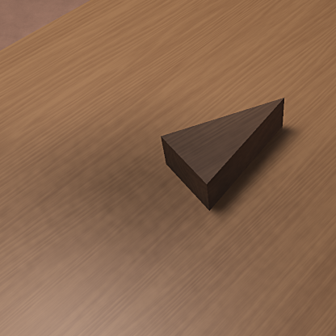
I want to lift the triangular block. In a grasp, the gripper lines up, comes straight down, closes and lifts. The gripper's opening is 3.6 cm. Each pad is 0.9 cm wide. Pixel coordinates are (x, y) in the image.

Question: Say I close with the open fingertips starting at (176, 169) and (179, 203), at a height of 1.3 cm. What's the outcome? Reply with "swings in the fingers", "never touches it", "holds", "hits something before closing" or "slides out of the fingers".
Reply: hits something before closing
